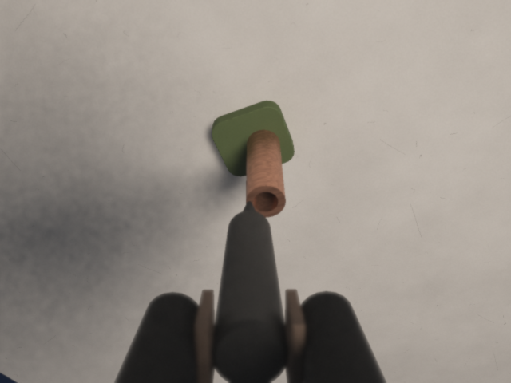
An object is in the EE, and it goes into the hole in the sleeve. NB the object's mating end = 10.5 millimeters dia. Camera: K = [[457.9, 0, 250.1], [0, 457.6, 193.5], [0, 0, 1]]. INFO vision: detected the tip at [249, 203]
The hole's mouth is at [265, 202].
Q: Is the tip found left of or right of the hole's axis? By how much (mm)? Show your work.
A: Tip at [249, 203], hole at [265, 202]
Gap along the axis ≈ 0.5 mm
Pushed straight in, it lands at [249, 202]
Its miss has a component of 16.6 px left
Scale that way ≈ 2.28 px/mm
Offset = 16.6 / 2.28 = 7.3 mm
Final answer: 7.3 mm left
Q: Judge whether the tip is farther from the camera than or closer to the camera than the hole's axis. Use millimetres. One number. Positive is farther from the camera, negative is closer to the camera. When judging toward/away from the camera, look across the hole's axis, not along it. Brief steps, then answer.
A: Tip at [249, 203], hole at [265, 202]
Gap along the axis ≈ 0.5 mm
Pushed straight in, it lands at [249, 202]
Its miss has a component of 0.3 px farther from the camera
Scale that way ≈ 1.82 px/mm
Offset = 0.3 / 1.82 = 0.2 mm
Final answer: 0.2
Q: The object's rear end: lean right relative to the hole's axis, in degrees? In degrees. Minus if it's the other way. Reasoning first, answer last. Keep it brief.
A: Tip at [249, 203]
50 mm back along its center line: [249, 243]
If it were straight, that would be at [248, 289]
The difference has a component of 2.1 px right
At about 2.93 px/mm, that's 2.1 / 2.93 = 0.7 mm
Its rear end leans asin(0.7 / 50) = 1° that way, so its tip points left
Final answer: 1
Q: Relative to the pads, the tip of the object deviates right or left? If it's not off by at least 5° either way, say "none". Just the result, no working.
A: none
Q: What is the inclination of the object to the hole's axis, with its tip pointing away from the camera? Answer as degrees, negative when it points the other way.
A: 22
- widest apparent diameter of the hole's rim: 25 px
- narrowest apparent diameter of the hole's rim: 20 px
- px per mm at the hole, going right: 2.3
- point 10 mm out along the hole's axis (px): [266, 216]
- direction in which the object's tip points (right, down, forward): [0.00, -0.25, 0.97]
